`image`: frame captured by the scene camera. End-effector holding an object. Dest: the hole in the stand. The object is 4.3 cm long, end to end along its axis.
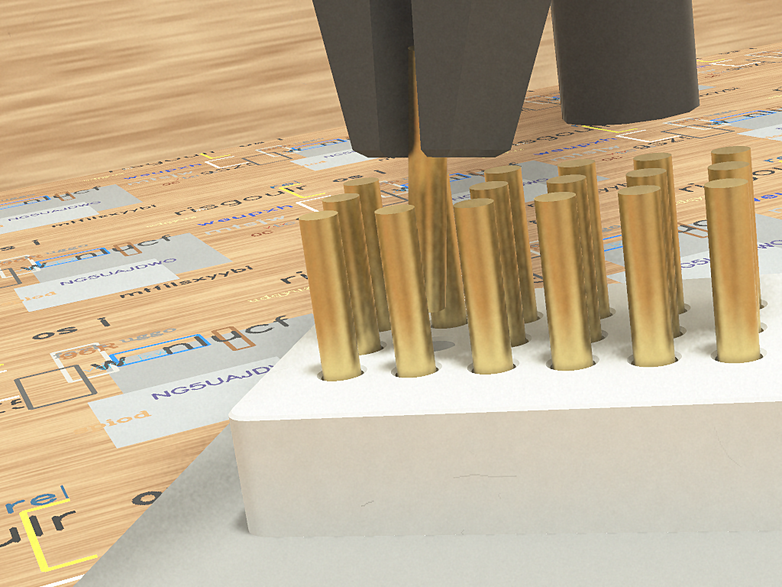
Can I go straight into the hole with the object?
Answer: Not yet. Swing the object's upper end 7° left and 5° away from the camera, pivoting on its tip. Then guide it straight in.

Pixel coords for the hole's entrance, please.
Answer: (433, 344)

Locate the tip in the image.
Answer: (427, 305)

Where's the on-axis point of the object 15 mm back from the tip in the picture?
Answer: (427, 219)

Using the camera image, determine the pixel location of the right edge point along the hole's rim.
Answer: (454, 341)

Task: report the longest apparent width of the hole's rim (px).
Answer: 42 px

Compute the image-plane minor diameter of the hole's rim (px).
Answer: 12 px

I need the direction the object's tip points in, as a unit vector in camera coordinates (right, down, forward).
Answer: [0.01, 0.94, 0.35]

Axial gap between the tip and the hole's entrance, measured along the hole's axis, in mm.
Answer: 6.6 mm

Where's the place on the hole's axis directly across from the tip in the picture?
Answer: (428, 306)

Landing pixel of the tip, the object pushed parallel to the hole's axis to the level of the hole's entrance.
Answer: (432, 343)
